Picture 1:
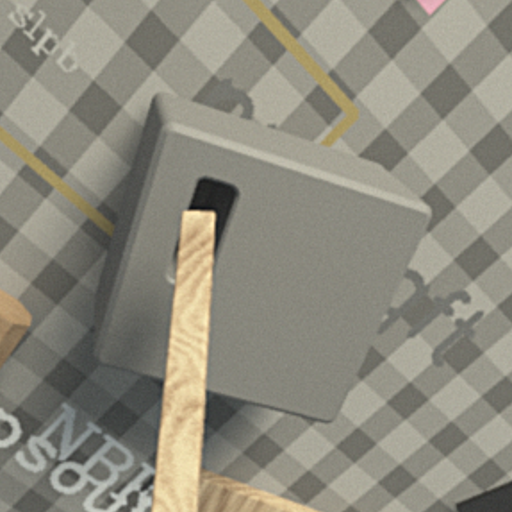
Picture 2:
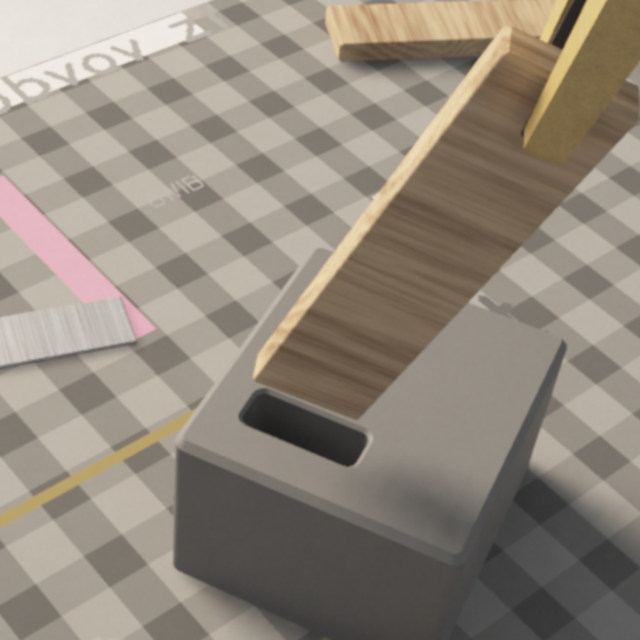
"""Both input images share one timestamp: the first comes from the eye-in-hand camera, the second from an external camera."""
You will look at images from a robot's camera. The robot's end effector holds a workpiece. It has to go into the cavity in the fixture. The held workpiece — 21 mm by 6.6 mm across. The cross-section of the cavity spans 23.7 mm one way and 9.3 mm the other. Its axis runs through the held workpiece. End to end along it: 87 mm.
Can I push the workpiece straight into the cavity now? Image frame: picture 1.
No. Swing the workpiece's tail end 13.2° right and 17.0° to the near side, pivoting on its tip. Turn it 18.2° clockwise, as seen from its tail end. Move the workpiece 1.9 mm right and 1.2 mm to the far side. Then slide it straight in.
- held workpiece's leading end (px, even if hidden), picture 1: [197, 251]
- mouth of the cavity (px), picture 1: [201, 235]
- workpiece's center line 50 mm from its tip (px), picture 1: [182, 436]
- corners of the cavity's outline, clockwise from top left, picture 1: [199, 176], [239, 189], [203, 289], [165, 278]
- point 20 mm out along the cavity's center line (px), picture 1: [211, 265]
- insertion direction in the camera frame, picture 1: [-0.06, -0.51, 0.86]
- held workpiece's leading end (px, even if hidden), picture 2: [307, 388]
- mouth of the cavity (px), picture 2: [305, 426]
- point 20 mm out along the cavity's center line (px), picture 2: [315, 353]
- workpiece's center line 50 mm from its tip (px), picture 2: [439, 231]
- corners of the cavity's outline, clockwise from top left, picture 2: [260, 388], [372, 433], [353, 467], [238, 419]
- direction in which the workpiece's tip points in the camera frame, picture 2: [-0.40, 0.48, 0.78]
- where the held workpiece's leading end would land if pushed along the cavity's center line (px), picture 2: [301, 434]
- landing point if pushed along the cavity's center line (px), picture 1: [192, 232]
